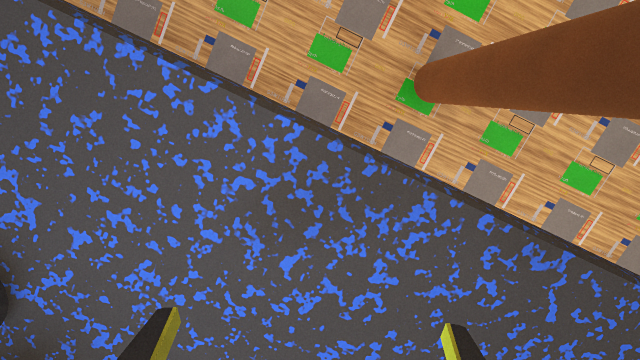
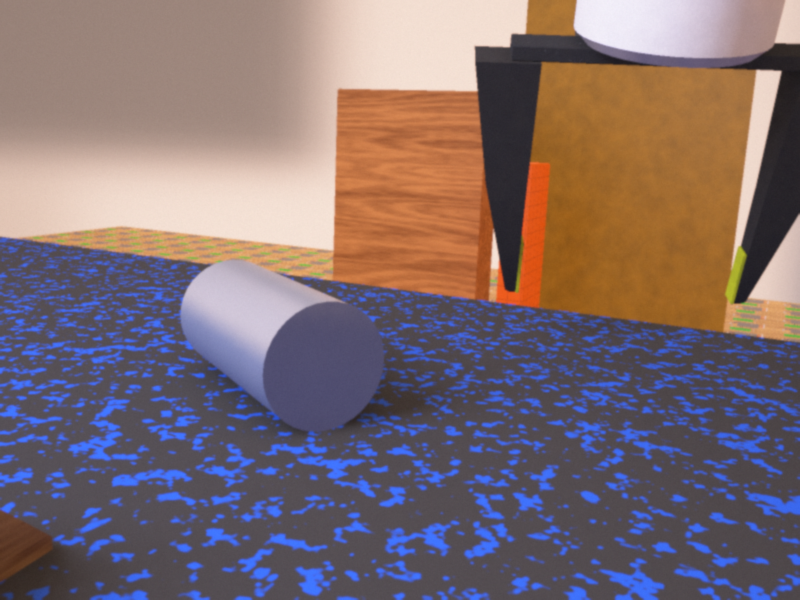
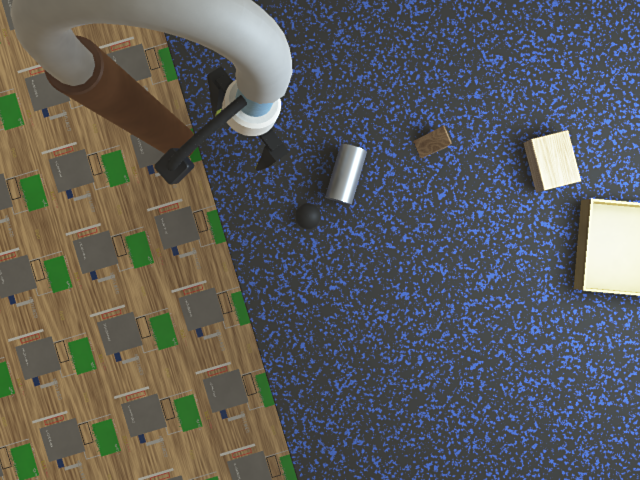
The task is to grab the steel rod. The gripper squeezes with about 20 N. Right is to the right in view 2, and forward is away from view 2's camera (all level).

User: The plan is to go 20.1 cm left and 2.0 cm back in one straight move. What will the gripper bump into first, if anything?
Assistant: Nothing
